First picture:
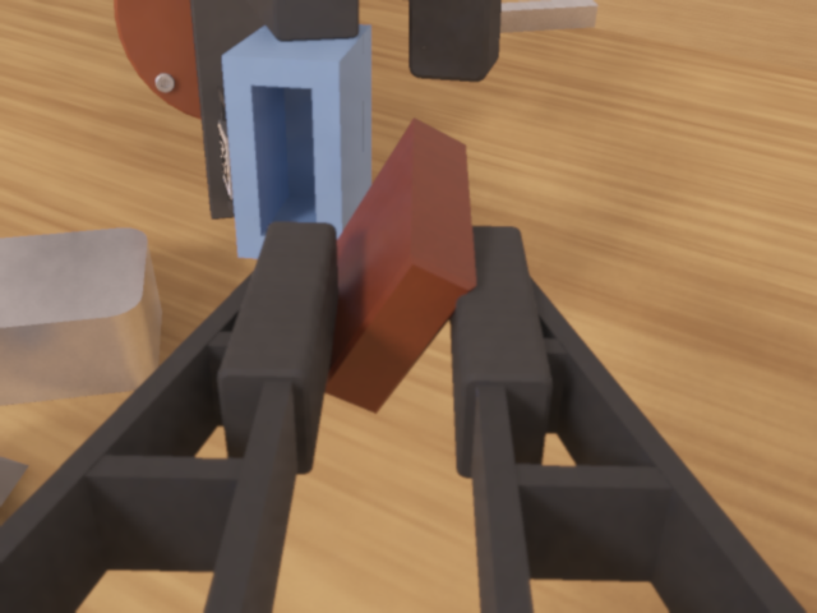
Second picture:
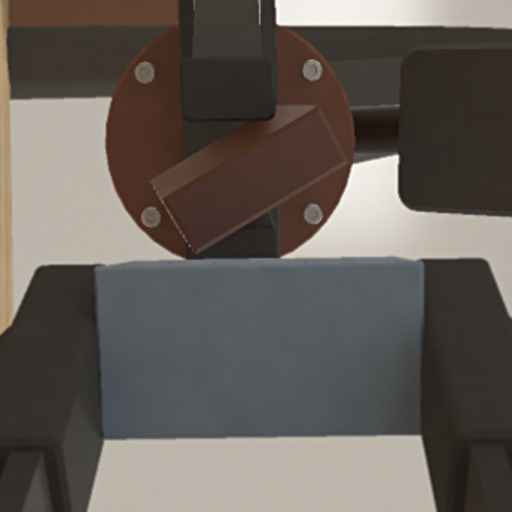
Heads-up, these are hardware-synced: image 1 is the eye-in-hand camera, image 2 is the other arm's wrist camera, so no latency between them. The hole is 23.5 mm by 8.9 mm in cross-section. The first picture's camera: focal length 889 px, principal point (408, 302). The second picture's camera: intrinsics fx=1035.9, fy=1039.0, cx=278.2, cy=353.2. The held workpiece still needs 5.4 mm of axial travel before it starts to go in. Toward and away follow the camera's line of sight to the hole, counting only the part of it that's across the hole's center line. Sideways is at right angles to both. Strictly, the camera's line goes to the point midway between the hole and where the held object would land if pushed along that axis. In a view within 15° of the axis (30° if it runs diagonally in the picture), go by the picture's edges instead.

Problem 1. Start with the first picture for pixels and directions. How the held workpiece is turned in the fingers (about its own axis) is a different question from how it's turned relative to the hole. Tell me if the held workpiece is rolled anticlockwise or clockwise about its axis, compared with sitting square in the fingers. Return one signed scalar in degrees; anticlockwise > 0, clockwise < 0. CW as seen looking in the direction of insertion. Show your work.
Across its leading end, its midline runs from (377, 181) to (420, 202)
Square in the fingers, that would run from (374, 191) to (423, 192)
So it's rolled about 29° clockwise
Answer: -29

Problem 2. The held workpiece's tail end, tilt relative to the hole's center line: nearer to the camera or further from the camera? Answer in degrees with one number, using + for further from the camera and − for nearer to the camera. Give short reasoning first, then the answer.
Leading end at (398, 192)
30 mm back along its center line: (392, 329)
If it were straight, that would be at (359, 289)
The difference has a component of 21.2 px further from the camera
At about 7.72 px/mm, that's 21.2 / 7.72 = 2.7 mm
Its tail end leans asin(2.7 / 30) = 5° that way, so its leading end points nearer to the camera
Answer: 5

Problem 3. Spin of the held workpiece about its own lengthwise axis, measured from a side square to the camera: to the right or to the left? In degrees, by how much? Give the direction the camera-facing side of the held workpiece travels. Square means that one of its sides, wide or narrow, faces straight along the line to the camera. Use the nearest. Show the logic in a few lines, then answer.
Across its leading end, its midline runs from (377, 181) to (420, 202)
Square to the camera, that would run from (374, 190) to (423, 193)
So it's rolled about 27° to the right
Answer: right, 27°

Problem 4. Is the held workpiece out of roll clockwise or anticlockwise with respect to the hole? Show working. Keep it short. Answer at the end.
Across its leading end, its midline runs from (377, 181) to (420, 202)
Matched to the hole, that would run from (374, 191) to (423, 192)
So it's rolled about 29° clockwise
Answer: clockwise
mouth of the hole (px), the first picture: (285, 165)
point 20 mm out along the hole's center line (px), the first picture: (244, 217)
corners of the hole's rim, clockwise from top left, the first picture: (250, 85), (312, 88), (317, 240), (260, 236)
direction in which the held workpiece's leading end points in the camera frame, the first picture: [0.02, -0.62, 0.78]
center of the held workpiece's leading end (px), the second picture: (257, 180)
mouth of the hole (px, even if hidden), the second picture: (265, 327)
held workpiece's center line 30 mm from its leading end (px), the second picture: (227, 166)
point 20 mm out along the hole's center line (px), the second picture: (268, 315)
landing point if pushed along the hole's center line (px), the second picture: (256, 178)
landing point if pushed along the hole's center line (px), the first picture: (404, 178)

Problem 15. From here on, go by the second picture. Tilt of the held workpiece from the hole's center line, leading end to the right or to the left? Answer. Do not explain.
right

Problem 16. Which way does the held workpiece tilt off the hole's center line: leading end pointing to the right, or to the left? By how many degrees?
right, 10°
